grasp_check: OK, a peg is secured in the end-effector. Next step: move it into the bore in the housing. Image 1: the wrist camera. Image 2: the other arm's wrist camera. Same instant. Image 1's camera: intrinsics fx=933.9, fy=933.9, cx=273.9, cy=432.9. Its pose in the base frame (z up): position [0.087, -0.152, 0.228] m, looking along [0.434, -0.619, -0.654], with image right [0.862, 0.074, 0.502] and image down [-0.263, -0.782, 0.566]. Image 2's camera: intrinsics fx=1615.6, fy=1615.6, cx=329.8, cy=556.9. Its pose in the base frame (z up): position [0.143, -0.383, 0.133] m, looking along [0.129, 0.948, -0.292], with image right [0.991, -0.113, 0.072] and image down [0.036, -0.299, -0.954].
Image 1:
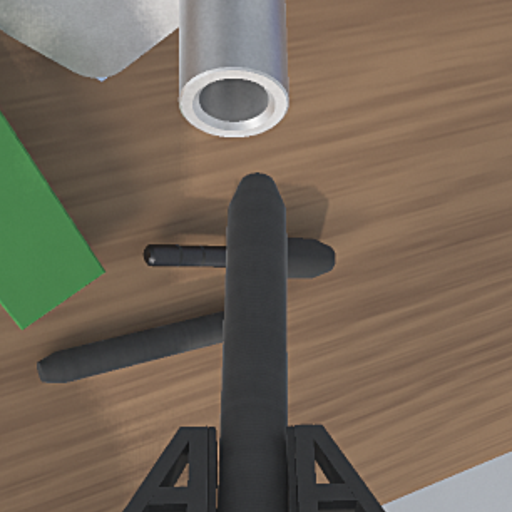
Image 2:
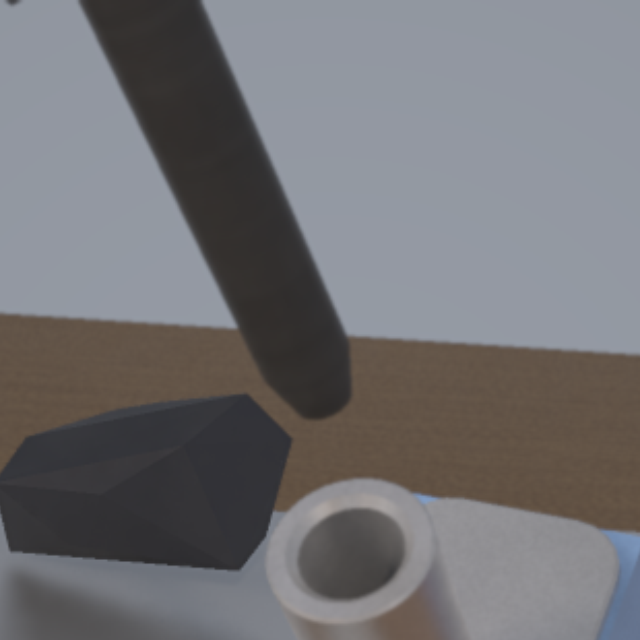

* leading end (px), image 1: (257, 186)
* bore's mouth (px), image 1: (234, 105)
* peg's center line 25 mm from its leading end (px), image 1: (255, 303)
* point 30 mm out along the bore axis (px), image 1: (236, 256)
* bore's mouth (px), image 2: (349, 547)
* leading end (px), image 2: (324, 400)
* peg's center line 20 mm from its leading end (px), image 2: (253, 245)
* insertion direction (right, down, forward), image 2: [0.24, 0.56, 0.80]
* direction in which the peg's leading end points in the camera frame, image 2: [0.34, 0.69, 0.64]
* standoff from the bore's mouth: 19.1 mm
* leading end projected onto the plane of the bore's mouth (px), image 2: (365, 507)
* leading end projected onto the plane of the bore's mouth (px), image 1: (255, 90)
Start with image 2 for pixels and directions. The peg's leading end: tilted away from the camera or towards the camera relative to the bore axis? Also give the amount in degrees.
13° towards
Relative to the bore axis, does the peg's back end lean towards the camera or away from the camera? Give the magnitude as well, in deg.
13° away
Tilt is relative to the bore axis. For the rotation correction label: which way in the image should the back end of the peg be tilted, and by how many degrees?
Right, 3°
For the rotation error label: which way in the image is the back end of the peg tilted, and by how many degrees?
Left, 3°
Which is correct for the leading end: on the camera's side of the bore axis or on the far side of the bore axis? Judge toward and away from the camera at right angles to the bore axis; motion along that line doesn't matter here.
far side
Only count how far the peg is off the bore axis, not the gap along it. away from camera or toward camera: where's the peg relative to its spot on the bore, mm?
away from camera, 4.5 mm
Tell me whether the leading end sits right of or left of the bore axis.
right
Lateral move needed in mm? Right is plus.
-3.4 mm
